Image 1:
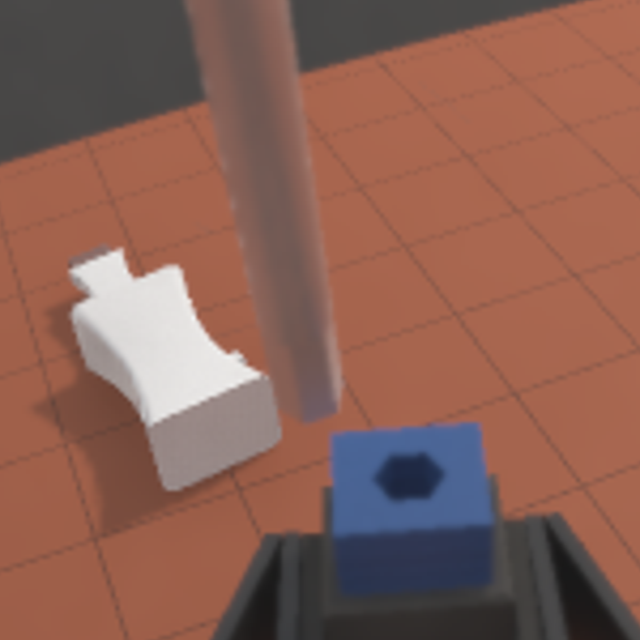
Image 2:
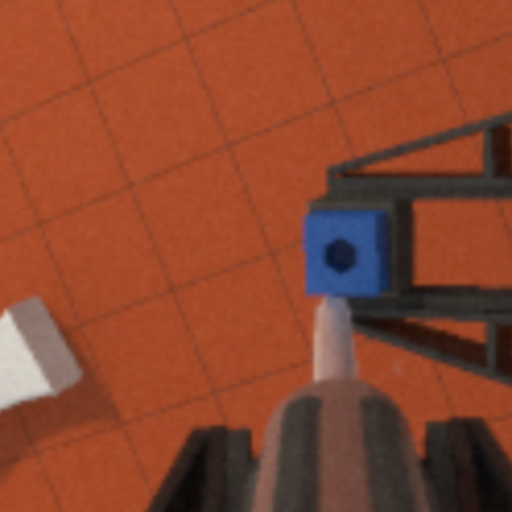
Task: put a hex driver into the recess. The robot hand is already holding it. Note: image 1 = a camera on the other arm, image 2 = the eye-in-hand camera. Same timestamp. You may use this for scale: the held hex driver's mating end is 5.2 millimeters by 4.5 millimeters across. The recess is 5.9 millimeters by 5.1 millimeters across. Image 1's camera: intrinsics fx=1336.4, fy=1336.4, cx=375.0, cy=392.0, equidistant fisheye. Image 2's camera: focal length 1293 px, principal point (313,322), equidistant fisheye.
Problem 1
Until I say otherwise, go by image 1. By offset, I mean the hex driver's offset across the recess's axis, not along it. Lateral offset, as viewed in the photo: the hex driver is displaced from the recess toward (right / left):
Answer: Left

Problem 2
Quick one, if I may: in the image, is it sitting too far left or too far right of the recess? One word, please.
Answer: left

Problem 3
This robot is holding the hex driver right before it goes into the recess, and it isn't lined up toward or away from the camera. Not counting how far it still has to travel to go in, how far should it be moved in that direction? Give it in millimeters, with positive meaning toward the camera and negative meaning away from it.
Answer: -0.8 mm

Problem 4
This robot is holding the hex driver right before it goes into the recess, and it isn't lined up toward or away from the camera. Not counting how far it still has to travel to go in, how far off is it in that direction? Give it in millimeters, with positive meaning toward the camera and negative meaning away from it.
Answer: +0.8 mm

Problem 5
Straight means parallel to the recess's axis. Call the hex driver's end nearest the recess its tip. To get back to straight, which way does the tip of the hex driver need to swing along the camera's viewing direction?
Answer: Toward the camera

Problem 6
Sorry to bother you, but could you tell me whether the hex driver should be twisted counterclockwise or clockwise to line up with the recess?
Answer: Clockwise

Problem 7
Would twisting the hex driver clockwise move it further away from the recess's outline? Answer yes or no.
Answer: No
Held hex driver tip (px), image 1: (310,398)
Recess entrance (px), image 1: (409,476)
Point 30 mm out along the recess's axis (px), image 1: (384,148)
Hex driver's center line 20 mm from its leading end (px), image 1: (276,217)
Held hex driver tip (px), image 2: (333,311)
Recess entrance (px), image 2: (340,256)
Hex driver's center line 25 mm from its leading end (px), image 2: (334,348)
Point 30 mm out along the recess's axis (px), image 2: (286,288)
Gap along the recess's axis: 9.9 mm
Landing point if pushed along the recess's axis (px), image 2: (348,299)
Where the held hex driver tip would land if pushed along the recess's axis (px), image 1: (323,492)
